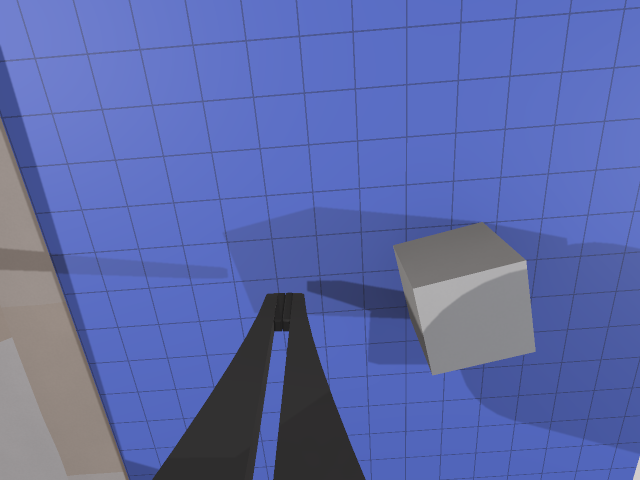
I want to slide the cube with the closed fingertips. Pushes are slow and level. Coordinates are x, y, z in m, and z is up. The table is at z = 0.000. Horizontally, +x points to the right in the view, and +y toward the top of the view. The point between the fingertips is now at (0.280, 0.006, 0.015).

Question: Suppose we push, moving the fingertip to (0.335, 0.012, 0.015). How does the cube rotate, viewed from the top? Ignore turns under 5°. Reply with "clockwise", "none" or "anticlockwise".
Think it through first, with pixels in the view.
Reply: The push goes from (285, 297) to (446, 281).
In the view, it goes mostly right.
The center of mass is at (458, 294).
The push's line passes above the center of mass.
Pushing right, above the center of mass, turns it clockwise.
Answer: clockwise
